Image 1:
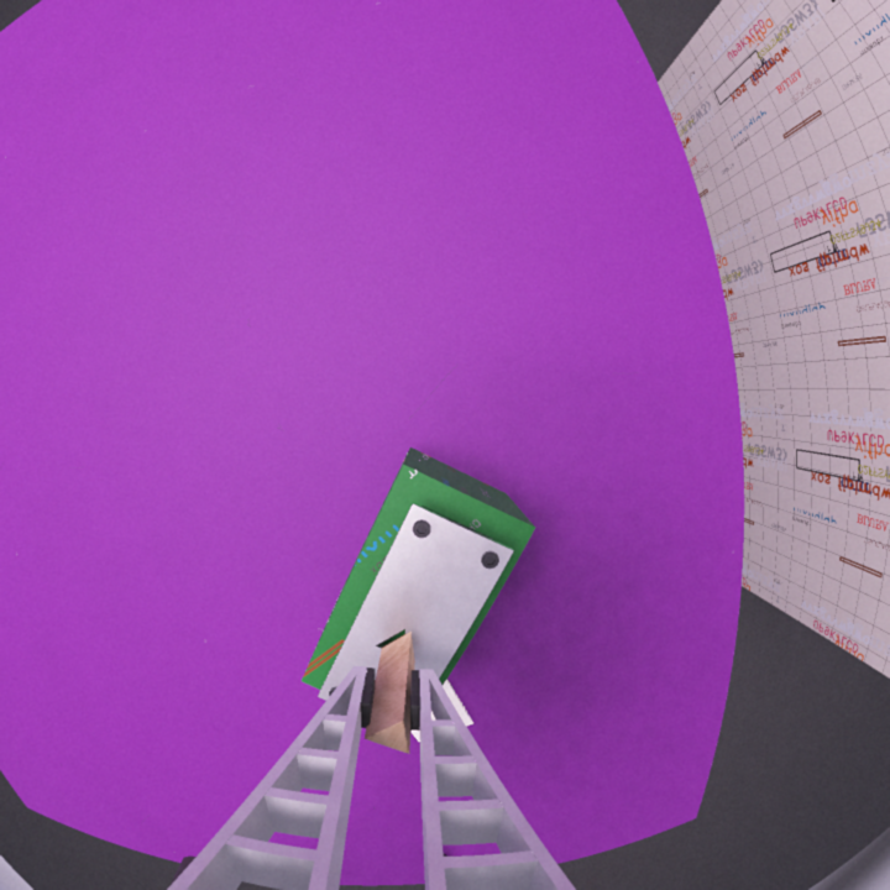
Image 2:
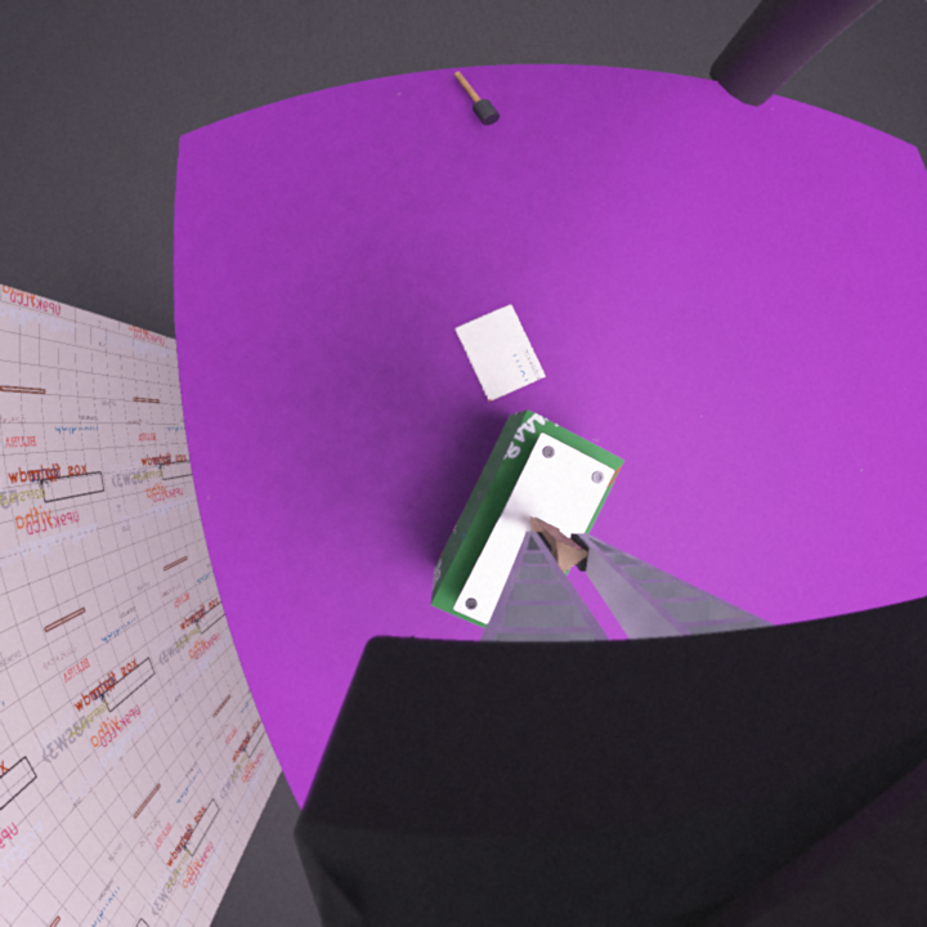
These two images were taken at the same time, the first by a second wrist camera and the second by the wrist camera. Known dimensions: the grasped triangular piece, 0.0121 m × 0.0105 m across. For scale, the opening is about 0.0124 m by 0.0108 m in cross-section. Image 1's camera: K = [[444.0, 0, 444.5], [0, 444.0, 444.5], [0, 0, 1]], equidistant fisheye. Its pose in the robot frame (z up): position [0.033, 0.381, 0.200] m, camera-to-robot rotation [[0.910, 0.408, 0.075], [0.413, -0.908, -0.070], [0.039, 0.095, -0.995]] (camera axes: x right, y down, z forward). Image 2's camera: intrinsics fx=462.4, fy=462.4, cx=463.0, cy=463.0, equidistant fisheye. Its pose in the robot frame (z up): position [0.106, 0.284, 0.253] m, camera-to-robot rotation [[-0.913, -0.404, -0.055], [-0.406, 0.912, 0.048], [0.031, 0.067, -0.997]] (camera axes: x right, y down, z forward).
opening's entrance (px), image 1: x=396, y=645
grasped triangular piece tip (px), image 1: x=402, y=647
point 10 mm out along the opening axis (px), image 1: x=394, y=661
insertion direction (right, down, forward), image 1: [-0.04, -0.10, 0.99]
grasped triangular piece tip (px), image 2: x=539, y=529
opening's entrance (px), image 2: x=544, y=530
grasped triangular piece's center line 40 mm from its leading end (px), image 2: x=564, y=553
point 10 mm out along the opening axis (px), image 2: x=549, y=535
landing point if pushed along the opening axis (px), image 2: x=539, y=528
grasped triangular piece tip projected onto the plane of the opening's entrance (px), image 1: x=402, y=646

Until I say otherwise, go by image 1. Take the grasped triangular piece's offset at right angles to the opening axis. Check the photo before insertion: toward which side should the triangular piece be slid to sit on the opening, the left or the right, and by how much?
The left, 2.1 mm

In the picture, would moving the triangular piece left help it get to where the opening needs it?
Yes

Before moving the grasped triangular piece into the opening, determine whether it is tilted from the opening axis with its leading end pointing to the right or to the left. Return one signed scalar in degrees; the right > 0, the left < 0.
1
